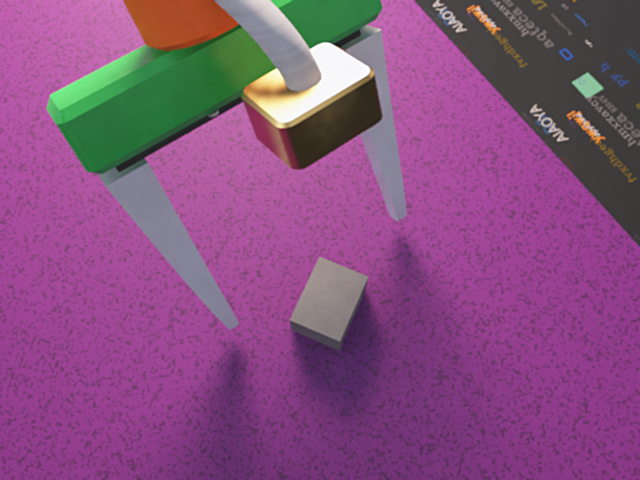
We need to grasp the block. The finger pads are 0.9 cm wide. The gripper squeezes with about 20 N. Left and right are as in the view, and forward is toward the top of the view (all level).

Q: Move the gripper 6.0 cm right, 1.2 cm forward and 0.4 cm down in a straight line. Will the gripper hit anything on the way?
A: Yes.
